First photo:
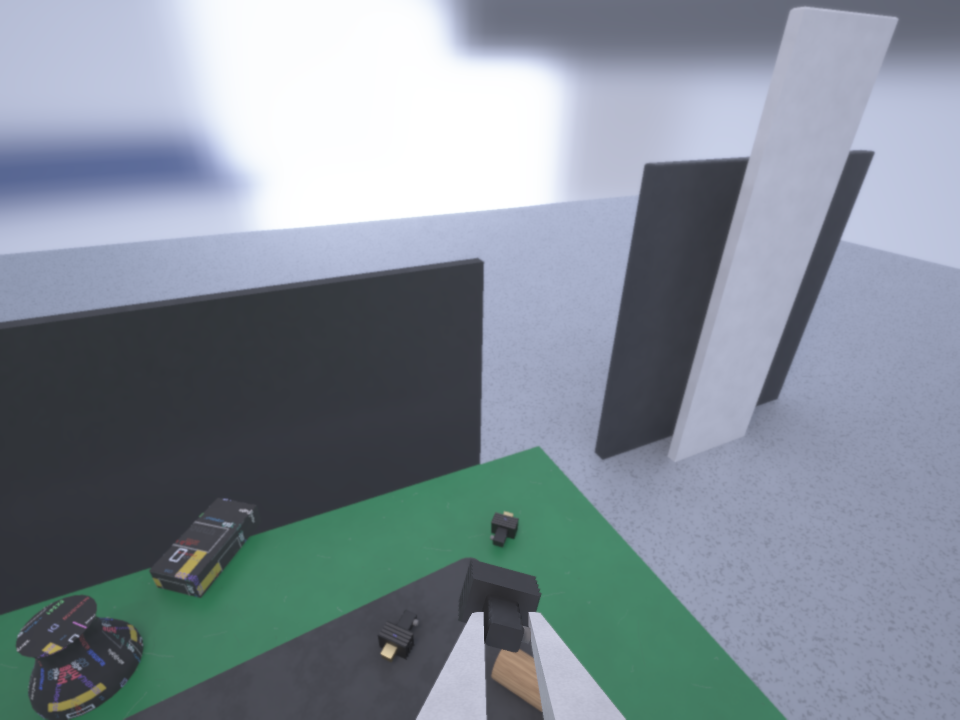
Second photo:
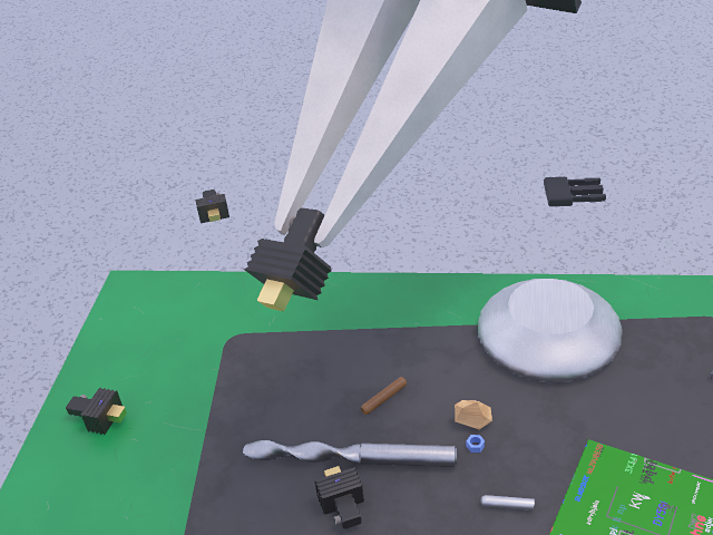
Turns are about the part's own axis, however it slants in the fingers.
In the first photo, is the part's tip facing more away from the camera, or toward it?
away
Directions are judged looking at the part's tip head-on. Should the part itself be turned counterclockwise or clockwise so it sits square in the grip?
clockwise
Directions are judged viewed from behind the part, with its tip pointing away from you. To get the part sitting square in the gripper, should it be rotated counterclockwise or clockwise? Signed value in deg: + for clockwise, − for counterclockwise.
-16
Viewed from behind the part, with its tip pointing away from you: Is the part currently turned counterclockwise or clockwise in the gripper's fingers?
clockwise
